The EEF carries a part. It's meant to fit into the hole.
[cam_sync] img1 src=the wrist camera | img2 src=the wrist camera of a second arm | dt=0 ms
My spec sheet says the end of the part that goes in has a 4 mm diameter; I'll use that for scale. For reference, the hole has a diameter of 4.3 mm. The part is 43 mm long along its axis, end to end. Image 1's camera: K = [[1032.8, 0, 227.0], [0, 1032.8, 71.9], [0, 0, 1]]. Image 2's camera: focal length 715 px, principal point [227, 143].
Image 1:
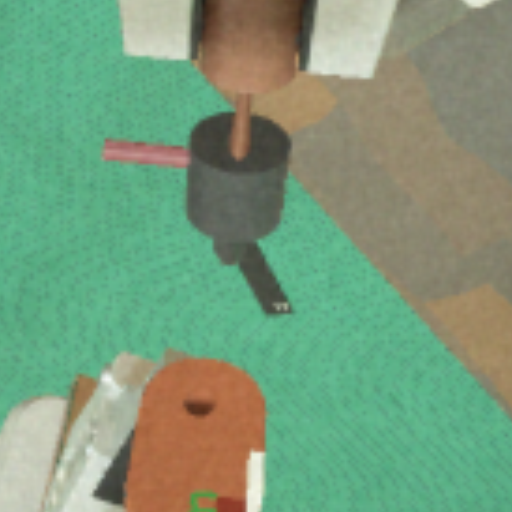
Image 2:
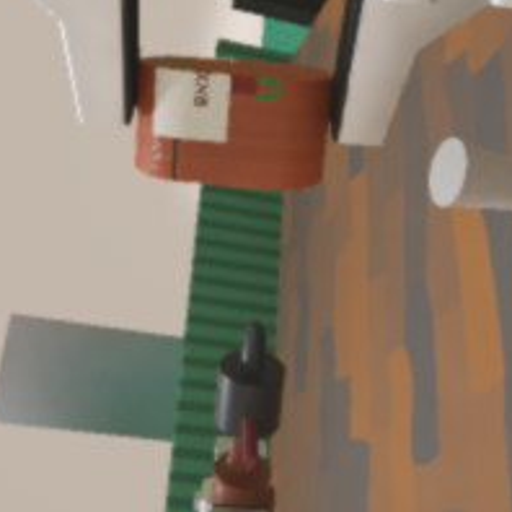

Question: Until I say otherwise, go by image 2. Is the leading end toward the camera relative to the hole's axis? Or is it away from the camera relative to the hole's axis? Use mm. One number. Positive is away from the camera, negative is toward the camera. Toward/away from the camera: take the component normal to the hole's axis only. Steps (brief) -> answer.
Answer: Image 2: leading end at [256, 323], hole at [269, 174]
Image 1: leading end at [228, 260], hole at [199, 403]
Let g be the gap along the axis, d the offset away from image 2's camera, and s the offset to the right in image 2
s ≈ 0.1 mm
In image 2 it looks 25.4 mm out along the axis: 0.96 g - 0.28 d = 25.4
In image 1 it looks 2.0 mm across the axis (right is positive): 1.0 d - 0.04 s = 2.0
Solving: g = 27.0 mm, d = 2.0 mm
Final answer: 2.0

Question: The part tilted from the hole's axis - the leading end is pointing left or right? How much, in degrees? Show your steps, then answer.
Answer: Leading end at [256, 323]
30 mm back along its center line: [242, 474]
If it were straight, that would be at [242, 474]
The difference has a component of 0.0 px left
At about 5.55 px/mm, that's 0.0 / 5.55 = 0.0 mm
Its back end leans asin(0.0 / 30) = 0° that way
Final answer: 0°

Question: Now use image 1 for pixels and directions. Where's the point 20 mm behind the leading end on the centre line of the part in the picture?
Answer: [241, 131]

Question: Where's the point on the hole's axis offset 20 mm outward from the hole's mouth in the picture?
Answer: [208, 300]

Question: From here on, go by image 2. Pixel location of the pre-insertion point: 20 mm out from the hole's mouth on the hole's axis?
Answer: [258, 290]

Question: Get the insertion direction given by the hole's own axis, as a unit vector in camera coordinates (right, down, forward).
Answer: [0.08, -0.97, -0.25]

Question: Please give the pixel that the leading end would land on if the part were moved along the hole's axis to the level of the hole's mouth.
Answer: [270, 170]

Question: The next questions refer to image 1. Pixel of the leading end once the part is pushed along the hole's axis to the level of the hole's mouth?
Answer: [214, 403]
